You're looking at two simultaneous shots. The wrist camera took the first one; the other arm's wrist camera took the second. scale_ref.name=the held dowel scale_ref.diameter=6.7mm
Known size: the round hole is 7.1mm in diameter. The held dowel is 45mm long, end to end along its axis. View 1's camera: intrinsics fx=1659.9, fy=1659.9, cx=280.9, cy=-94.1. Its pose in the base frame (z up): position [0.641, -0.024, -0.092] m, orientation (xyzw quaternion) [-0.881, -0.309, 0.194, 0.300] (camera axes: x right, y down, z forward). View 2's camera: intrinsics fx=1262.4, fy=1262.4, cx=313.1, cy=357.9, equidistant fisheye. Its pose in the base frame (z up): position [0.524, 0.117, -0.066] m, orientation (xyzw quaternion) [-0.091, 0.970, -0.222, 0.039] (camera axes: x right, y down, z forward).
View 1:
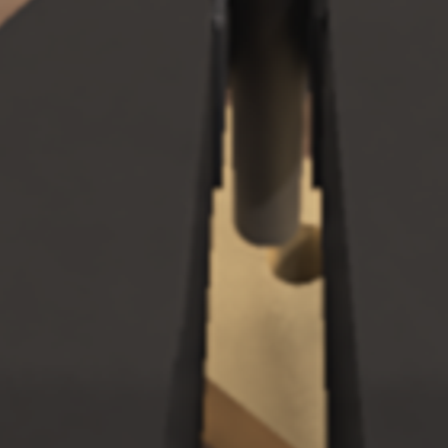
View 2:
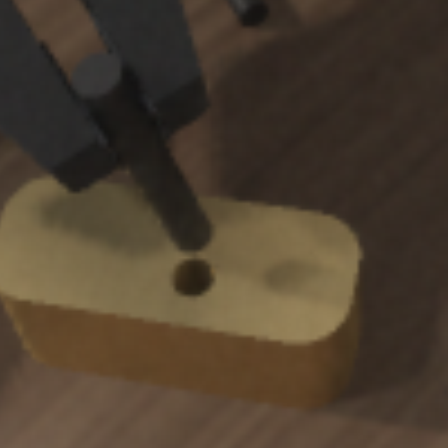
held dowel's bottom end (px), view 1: (266, 217)
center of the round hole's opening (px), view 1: (300, 254)
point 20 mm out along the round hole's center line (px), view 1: (268, 147)
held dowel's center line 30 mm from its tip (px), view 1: (268, 32)
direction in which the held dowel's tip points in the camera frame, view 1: [-0.01, 0.65, 0.76]
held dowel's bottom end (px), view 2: (192, 234)
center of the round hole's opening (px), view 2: (193, 277)
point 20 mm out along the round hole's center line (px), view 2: (177, 210)
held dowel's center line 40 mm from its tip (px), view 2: (109, 95)
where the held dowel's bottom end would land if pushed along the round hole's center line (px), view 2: (199, 266)
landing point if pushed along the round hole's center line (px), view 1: (282, 267)
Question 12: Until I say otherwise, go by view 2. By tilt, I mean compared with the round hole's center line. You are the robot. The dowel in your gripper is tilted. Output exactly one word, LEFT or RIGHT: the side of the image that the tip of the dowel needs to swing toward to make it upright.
LEFT
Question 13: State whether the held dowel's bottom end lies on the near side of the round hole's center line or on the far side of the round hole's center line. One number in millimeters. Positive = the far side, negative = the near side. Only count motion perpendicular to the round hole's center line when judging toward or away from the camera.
2
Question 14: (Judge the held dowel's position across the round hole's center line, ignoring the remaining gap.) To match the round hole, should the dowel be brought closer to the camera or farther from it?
Closer
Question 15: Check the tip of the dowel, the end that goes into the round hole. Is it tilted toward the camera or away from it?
Away from it
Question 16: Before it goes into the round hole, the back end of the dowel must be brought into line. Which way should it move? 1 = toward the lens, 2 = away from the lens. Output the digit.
2
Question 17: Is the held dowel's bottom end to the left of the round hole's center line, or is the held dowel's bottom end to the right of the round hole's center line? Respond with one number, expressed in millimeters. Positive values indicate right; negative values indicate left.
1
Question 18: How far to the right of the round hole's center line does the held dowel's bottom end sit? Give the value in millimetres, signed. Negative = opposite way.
1
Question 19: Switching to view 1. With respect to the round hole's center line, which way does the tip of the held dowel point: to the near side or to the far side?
far side
